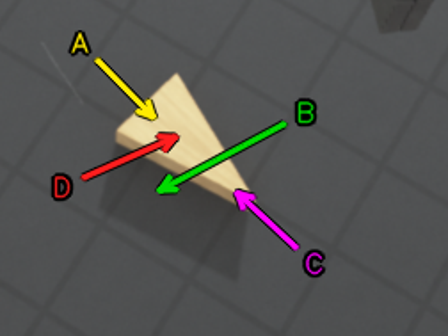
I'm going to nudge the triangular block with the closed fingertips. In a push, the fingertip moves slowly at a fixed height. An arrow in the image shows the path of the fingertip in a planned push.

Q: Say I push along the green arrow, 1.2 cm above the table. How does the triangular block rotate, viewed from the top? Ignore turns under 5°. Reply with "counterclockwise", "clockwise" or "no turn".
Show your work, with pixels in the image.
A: The push goes from [283, 124] to [160, 190].
In the image, it goes mostly left.
The center of mass is at [180, 140].
The push's line passes below the center of mass.
Pushing left, below the center of mass, turns it clockwise.
Answer: clockwise
